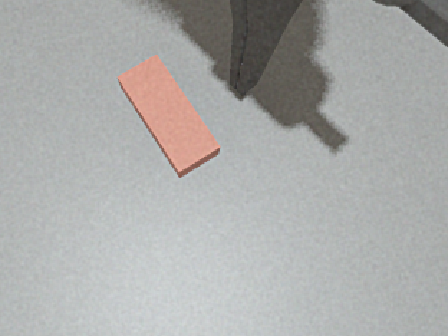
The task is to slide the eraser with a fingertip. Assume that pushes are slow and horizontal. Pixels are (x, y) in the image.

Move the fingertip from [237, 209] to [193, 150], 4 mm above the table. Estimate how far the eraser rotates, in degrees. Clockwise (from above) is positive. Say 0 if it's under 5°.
0
